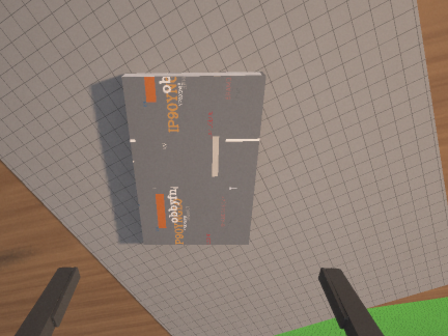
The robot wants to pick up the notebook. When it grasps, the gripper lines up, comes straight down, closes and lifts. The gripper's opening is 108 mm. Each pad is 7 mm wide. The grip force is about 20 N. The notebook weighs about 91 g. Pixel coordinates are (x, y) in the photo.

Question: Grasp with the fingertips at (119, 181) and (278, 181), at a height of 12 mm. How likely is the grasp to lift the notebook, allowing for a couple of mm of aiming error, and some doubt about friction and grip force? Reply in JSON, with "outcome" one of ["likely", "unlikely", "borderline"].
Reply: {"outcome": "borderline"}
